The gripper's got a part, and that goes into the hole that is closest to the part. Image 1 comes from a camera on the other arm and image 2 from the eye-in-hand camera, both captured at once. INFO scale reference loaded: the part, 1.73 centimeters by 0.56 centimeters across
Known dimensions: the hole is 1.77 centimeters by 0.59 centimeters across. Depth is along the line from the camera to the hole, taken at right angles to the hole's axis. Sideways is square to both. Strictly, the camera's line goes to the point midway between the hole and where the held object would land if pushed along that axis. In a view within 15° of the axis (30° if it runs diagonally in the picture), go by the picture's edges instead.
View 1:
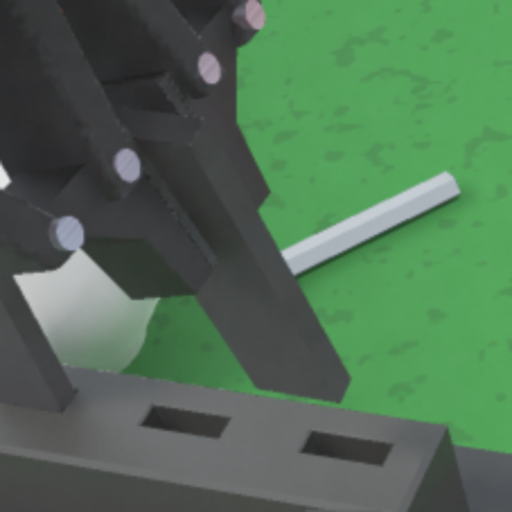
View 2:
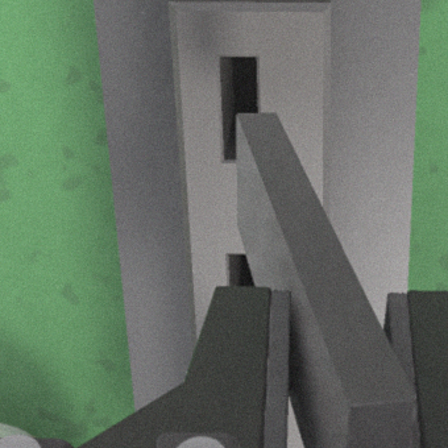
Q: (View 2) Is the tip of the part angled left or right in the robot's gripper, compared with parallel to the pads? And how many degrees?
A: 11° left
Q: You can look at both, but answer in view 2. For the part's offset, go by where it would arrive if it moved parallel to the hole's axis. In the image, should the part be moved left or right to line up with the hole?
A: Left
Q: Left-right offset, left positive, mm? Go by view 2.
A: -4 mm
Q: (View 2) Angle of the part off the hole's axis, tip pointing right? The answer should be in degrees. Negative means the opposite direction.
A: -11
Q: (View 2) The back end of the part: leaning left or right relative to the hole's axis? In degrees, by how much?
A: 11° right
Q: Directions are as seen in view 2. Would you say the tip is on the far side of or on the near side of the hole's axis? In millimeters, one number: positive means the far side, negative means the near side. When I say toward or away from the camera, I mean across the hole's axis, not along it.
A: 1
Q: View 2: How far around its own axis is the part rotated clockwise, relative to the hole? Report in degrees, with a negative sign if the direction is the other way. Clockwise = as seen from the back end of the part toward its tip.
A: 2
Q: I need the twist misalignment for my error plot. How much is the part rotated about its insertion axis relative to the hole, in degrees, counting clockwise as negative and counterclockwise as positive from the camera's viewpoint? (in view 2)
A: -2°
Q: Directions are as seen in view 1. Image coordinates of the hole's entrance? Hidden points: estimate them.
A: (346, 446)
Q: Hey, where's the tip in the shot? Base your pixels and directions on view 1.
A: (304, 384)
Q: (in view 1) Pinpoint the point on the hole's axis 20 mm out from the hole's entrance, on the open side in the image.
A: (322, 376)
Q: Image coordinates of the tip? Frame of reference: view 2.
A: (255, 169)
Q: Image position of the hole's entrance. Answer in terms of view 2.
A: (239, 110)
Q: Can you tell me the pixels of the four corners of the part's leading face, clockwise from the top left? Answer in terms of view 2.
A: (236, 113), (275, 112), (274, 221), (236, 224)
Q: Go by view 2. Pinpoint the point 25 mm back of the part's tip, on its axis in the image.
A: (285, 247)
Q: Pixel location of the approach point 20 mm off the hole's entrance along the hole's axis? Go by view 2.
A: (231, 154)
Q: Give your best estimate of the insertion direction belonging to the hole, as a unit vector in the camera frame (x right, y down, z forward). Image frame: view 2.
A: [-0.05, -0.44, 0.89]
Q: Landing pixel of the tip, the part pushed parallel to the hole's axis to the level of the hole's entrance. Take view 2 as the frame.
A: (261, 121)
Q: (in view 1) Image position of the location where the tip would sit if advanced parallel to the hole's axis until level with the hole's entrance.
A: (330, 458)
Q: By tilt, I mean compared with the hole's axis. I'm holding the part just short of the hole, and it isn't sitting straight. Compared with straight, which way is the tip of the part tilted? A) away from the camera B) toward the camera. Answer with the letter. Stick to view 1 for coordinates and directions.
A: A
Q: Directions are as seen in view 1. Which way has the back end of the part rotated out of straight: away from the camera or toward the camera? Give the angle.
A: Toward the camera, 8°
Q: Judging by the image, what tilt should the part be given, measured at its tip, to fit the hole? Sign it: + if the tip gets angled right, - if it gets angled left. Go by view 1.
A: -7°
